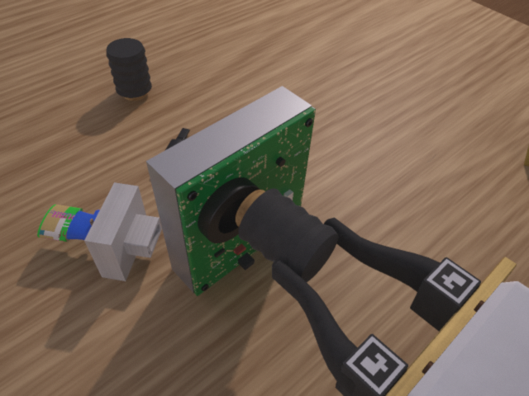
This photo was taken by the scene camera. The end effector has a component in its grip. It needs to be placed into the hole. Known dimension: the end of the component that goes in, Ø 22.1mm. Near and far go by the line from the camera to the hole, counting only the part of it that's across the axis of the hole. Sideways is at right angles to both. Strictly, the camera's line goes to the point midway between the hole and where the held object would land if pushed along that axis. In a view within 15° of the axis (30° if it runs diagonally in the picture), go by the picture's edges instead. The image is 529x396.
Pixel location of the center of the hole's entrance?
(235, 215)
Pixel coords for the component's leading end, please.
(250, 207)
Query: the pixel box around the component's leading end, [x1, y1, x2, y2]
[235, 189, 263, 224]
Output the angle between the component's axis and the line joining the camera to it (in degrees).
65.2
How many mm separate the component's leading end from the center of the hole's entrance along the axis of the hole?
2 mm
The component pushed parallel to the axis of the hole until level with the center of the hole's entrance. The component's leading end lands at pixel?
(246, 204)
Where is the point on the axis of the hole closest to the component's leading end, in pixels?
(238, 218)
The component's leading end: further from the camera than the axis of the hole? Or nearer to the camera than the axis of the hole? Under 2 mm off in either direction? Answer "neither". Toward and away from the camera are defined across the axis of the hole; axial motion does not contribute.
neither
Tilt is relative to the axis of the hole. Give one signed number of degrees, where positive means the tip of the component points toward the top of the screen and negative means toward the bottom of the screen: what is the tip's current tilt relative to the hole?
-4.5
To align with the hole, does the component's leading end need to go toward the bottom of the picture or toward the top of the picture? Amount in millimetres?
8 mm down
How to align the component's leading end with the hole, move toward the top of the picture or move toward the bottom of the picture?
down
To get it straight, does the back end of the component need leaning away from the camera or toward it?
Toward the camera
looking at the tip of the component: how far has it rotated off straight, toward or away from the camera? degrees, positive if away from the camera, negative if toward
-2.5°
